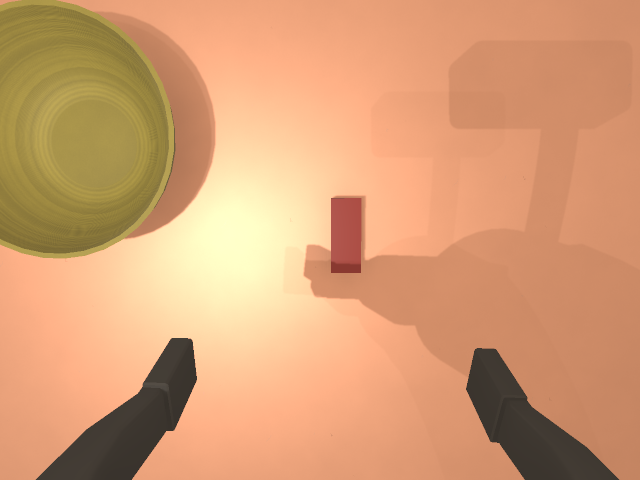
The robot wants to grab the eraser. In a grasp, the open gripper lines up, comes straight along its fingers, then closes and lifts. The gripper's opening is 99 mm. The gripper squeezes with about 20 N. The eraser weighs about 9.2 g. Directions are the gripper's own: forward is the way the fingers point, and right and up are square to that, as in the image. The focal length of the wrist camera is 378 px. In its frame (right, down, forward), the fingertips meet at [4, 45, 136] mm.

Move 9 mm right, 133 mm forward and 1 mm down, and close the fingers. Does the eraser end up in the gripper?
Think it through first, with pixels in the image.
Open fingertips: [271, 233] and [414, 238]
Their height above the table: 6 mm
Way in: clear.
The fingers overlap it by 8 mm from their tips.
Width at the pads: 19 mm
Once gripped, the pads press on it head-on.
Weight: about 9.2 g
Center of mass: [345, 235]
The pads can hold that.
Answer: Yes

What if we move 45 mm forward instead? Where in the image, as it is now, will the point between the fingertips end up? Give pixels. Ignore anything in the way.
[331, 300]
